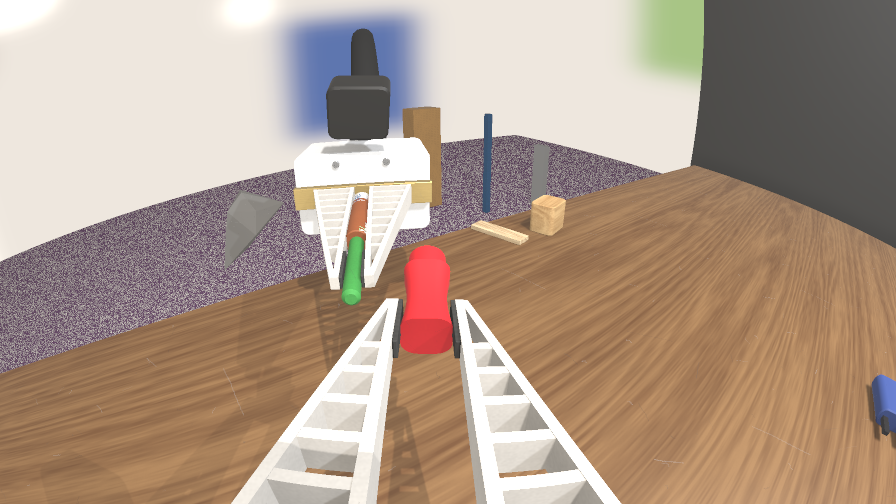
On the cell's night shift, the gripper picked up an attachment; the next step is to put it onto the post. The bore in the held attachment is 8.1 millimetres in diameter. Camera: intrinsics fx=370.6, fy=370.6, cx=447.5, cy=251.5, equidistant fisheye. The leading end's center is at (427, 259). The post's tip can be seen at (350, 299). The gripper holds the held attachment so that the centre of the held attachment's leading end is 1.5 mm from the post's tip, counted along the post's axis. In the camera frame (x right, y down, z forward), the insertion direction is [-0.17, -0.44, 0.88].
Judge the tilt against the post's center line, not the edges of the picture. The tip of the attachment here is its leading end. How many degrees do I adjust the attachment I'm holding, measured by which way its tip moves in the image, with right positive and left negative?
-7°
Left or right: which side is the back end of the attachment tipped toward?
Left
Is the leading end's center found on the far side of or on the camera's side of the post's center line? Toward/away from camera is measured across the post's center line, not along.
Camera's side
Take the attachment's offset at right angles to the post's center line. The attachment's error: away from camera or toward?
Toward the camera.
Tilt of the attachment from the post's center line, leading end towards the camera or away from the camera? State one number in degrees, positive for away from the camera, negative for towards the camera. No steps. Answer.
-11
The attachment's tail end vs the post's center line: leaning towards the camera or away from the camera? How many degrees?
Away, 11°
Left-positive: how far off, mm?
-28.9 mm
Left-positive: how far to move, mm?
28.9 mm
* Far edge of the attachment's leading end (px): (427, 273)
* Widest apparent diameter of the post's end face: 12 px
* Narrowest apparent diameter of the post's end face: 10 px
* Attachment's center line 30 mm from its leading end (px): (426, 323)
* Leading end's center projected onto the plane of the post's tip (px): (426, 257)
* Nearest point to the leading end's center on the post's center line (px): (350, 301)
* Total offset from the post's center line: 33.0 mm
